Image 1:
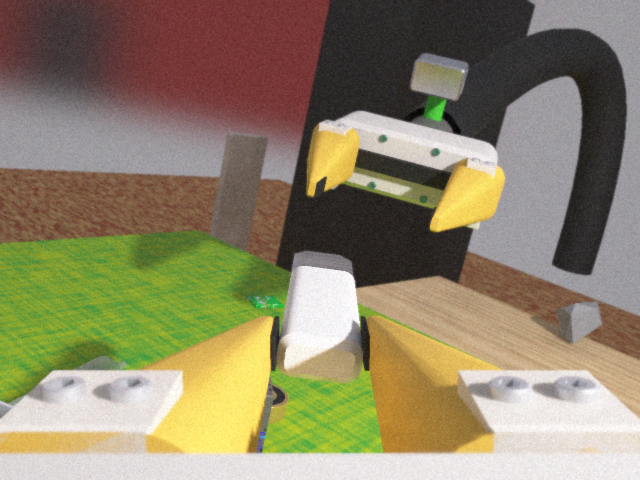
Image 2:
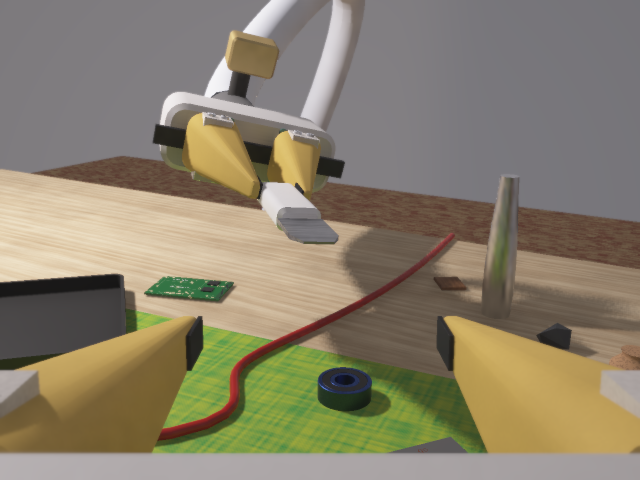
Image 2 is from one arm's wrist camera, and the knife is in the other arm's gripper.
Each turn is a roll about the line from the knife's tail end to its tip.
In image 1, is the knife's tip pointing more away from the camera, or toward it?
away
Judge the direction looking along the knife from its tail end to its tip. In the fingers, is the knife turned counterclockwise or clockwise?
clockwise
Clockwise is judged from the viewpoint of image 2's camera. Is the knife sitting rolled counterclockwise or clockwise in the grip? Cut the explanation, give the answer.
counterclockwise
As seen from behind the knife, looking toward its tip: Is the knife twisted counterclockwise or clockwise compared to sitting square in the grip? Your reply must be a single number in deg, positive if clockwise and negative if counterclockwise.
+8
